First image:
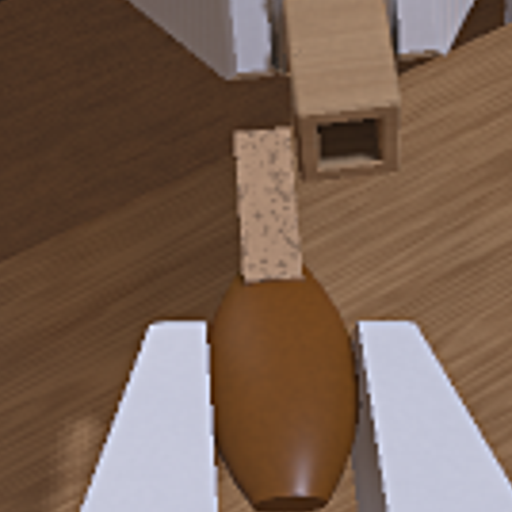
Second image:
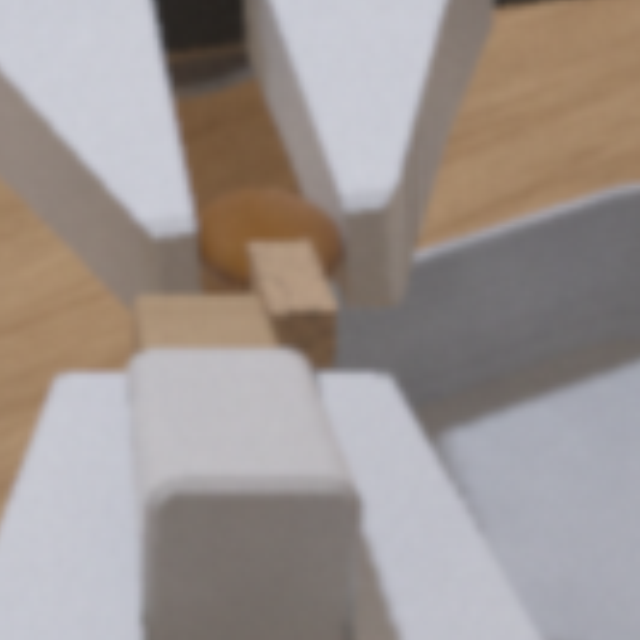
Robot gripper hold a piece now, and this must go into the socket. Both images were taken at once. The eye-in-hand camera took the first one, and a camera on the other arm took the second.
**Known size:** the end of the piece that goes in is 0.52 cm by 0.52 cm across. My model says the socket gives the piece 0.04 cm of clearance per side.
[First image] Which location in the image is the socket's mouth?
(349, 144)
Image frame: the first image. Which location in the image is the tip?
(262, 148)
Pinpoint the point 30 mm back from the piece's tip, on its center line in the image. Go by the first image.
(282, 405)
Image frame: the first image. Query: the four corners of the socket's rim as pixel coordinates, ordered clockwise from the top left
(317, 126), (380, 119), (381, 162), (320, 169)
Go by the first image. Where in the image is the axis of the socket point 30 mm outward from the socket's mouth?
(386, 400)
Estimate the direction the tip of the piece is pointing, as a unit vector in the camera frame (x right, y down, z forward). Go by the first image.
[0.00, -0.82, 0.57]
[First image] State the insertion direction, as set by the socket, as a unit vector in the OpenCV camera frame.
[-0.01, -0.82, 0.57]
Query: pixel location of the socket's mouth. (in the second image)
(195, 356)
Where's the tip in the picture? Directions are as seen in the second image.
(303, 341)
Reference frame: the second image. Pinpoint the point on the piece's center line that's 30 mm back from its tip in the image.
(264, 233)
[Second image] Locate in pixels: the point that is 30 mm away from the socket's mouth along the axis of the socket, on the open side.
(167, 245)
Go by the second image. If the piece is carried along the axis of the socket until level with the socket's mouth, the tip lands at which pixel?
(303, 342)
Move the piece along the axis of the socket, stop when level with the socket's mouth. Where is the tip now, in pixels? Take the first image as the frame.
(262, 146)
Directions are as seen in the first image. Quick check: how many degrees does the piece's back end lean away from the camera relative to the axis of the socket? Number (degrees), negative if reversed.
0
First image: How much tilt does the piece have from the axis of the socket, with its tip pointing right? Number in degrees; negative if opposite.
1
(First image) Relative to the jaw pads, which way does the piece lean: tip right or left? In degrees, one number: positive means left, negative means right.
0
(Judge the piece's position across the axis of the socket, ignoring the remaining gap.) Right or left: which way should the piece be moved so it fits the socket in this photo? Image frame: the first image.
right
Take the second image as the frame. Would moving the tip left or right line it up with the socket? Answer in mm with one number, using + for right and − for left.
-8.2
